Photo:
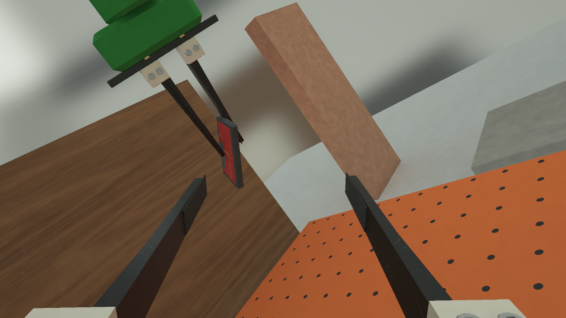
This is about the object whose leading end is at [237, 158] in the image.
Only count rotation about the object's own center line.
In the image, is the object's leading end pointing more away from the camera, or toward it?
Toward
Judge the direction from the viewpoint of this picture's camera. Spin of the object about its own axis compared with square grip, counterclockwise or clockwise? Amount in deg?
26° clockwise
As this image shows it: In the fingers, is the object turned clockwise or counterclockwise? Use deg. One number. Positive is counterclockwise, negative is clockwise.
-26
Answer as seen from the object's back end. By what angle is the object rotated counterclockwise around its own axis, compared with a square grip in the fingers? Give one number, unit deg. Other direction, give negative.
26
